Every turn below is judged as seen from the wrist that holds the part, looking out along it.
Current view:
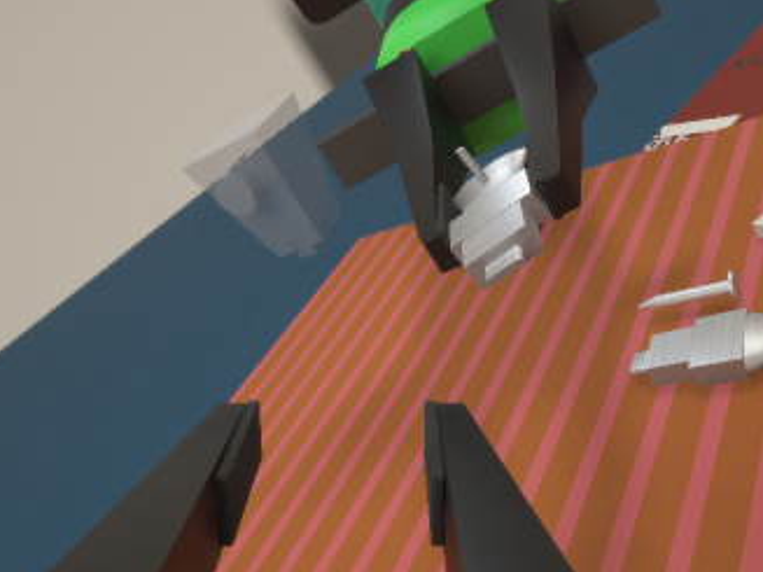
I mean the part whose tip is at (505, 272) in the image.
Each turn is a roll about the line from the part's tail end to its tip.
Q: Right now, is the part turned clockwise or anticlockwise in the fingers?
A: clockwise
